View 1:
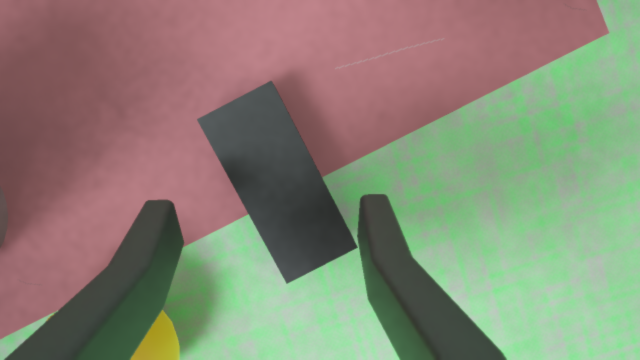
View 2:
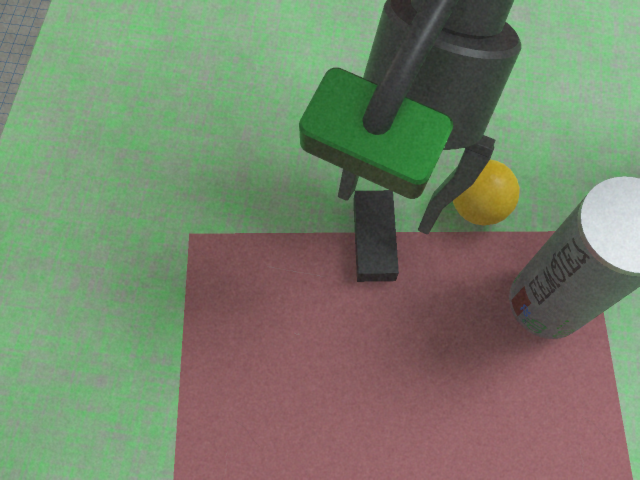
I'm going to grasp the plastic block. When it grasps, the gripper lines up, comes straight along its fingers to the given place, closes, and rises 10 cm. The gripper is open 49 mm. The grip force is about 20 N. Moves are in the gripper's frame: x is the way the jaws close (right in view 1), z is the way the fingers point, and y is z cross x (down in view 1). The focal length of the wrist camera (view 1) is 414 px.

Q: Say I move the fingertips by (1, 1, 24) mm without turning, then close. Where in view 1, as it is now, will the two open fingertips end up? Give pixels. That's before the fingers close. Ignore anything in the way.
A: (199, 176) and (351, 172)

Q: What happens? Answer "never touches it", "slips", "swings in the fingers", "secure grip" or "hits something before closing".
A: slips

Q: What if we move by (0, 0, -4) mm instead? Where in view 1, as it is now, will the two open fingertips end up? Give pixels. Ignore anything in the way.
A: (175, 235) and (360, 229)

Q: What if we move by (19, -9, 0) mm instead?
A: (244, 197) and (429, 192)
